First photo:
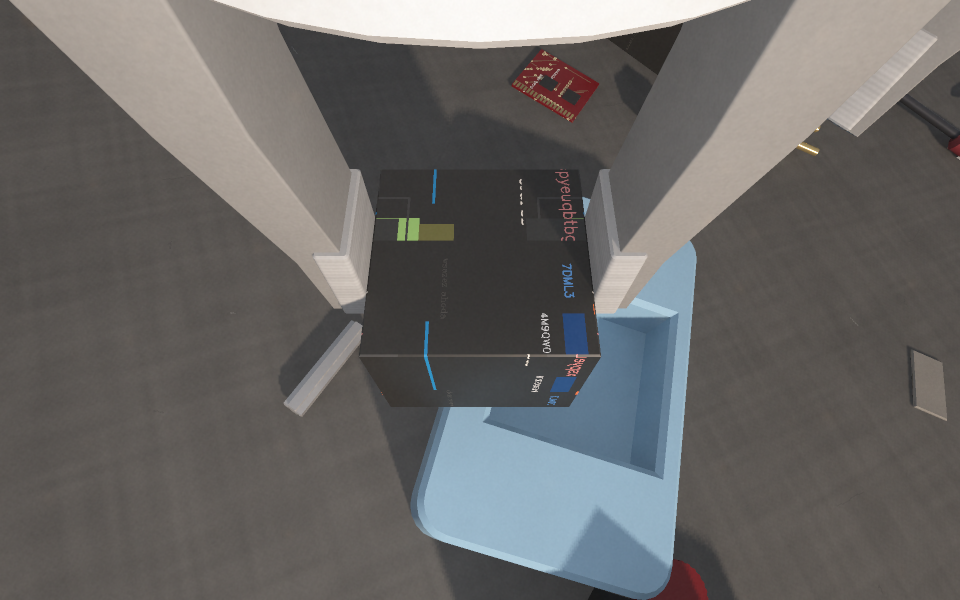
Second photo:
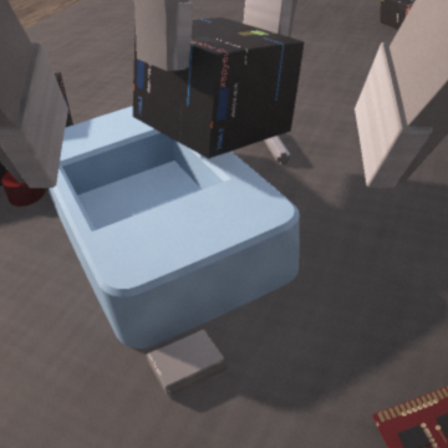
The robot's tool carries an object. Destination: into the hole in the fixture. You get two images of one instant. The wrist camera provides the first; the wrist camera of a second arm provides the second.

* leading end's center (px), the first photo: (480, 325)
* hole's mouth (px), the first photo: (589, 362)
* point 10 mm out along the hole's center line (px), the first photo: (601, 353)
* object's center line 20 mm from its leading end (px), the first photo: (480, 297)
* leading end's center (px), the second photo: (211, 124)
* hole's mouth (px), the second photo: (136, 170)
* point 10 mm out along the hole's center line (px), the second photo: (132, 150)
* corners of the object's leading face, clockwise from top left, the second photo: (132, 117), (214, 97), (290, 131), (208, 159)
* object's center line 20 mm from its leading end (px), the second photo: (215, 83)
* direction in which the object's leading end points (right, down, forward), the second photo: [-0.08, 0.88, 0.47]
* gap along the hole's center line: 8 mm
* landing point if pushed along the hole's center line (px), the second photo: (213, 139)
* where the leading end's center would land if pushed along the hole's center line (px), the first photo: (475, 334)
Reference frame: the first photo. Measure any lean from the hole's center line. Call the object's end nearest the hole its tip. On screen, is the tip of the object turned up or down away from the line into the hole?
down
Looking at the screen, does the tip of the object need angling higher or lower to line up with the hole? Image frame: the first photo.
Higher
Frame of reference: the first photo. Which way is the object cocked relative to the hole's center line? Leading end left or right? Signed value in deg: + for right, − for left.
11.2
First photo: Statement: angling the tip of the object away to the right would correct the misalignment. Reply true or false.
false
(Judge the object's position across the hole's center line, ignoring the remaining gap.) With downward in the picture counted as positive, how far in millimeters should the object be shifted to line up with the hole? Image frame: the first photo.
+7 mm
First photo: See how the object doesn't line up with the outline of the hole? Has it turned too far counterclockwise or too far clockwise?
counterclockwise
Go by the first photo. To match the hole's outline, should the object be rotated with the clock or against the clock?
with
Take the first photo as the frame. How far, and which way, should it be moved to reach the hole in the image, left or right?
40 mm right
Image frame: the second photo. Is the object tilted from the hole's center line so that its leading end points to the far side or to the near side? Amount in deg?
4.2° to the near side
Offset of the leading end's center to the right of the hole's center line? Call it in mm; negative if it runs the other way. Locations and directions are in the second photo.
37
